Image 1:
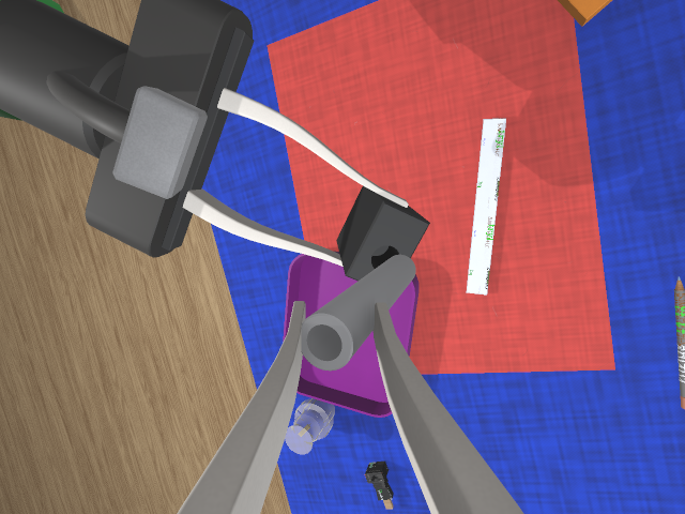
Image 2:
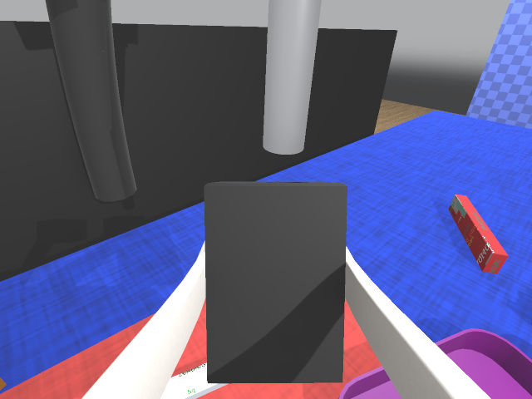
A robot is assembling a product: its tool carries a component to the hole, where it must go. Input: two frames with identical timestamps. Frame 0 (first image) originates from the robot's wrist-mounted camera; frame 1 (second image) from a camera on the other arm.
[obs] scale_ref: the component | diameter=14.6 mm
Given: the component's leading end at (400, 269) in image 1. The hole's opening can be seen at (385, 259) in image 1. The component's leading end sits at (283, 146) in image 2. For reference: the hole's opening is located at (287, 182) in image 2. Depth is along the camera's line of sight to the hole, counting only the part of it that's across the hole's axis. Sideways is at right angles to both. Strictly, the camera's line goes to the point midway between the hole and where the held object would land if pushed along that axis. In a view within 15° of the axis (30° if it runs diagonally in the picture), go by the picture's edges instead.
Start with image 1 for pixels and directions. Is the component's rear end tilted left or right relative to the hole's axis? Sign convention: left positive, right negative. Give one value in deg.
16

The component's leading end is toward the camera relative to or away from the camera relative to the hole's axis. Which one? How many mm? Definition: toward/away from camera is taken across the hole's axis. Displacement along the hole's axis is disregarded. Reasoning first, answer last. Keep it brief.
Image 1: tip at (400, 269), hole at (385, 259)
Image 2: tip at (283, 146), hole at (287, 182)
Let g be the gap along the axis, d the offset away from image 1's camera, and s the offset to the right in image 1
s ≈ 3.4 mm
In image 1 it looks 7.6 mm out along the axis: 0.4 g + 0.92 d - 0.02 s = 7.6
In image 2 it looks 12.8 mm out along the axis: 1.0 g + 0.02 d + 0.01 s = 12.8
Solving: g = 12.7 mm, d = 2.8 mm
Answer: Away, 2.8 mm

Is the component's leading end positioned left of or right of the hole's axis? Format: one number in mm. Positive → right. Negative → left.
3.4

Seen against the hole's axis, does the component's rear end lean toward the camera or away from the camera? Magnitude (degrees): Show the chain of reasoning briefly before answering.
Tip at (400, 269)
50 mm back along its center line: (371, 297)
If it were straight, that would be at (435, 323)
The difference has a component of 46.0 px toward the camera
At about 2.52 px/mm, that's 46.0 / 2.52 = 18.3 mm
Its rear end leans asin(18.3 / 50) = 21° that way, so its tip points away from the camera
Answer: Toward, 21 deg

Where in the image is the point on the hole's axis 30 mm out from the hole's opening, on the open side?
(400, 283)

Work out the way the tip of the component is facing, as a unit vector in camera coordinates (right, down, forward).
[0.35, -0.16, 0.92]

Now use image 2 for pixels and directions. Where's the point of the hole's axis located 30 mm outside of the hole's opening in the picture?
(288, 93)

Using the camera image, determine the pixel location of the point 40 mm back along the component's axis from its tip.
(294, 13)

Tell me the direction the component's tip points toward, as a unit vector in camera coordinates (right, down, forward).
[-0.04, 0.85, 0.53]

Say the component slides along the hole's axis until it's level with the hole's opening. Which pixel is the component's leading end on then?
(283, 182)

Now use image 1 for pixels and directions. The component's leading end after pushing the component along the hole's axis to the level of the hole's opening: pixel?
(394, 260)
